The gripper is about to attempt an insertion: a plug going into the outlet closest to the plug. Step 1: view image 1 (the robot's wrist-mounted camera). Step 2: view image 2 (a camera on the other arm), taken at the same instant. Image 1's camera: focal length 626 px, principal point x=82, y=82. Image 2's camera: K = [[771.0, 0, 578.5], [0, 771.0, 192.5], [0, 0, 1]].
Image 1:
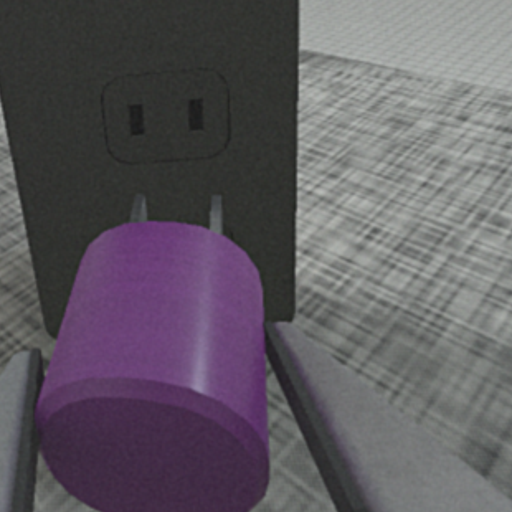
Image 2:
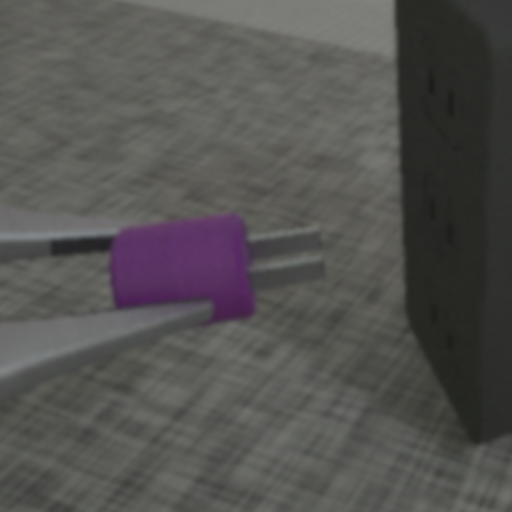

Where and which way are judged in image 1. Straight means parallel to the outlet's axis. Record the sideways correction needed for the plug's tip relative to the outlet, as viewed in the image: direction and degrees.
Left, 10°

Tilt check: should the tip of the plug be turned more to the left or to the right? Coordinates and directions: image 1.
left

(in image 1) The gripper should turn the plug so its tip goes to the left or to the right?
So the tip goes to the left.

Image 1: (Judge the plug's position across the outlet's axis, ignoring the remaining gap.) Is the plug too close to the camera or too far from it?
Too far

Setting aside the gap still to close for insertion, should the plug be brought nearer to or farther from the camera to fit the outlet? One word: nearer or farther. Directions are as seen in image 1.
nearer

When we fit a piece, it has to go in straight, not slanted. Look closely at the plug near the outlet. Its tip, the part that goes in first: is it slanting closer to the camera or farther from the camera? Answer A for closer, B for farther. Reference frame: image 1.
A

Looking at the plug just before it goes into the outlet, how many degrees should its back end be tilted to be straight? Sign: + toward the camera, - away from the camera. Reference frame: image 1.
+2°

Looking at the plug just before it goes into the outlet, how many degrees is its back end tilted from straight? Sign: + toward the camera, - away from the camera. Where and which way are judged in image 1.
-2°
